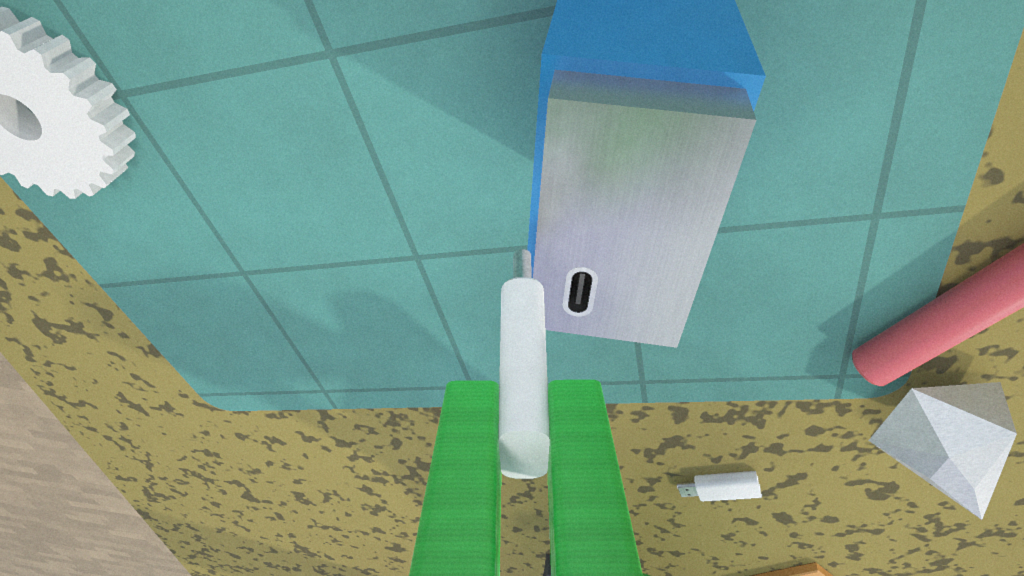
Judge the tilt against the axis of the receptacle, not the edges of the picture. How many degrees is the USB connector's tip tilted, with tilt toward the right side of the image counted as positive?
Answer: -9°

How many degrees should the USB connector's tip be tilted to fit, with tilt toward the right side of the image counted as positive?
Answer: 9°

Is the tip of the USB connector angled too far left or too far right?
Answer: Too far left

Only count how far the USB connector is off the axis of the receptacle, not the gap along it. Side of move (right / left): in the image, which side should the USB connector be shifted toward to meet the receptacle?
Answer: Right

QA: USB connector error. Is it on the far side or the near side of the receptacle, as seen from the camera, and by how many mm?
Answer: Near side, 8.3 mm

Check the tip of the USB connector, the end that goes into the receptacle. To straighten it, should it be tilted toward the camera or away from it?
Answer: Away from it

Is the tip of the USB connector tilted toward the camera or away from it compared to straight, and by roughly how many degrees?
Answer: Toward the camera, 7°

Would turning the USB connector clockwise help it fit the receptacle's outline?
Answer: Yes.
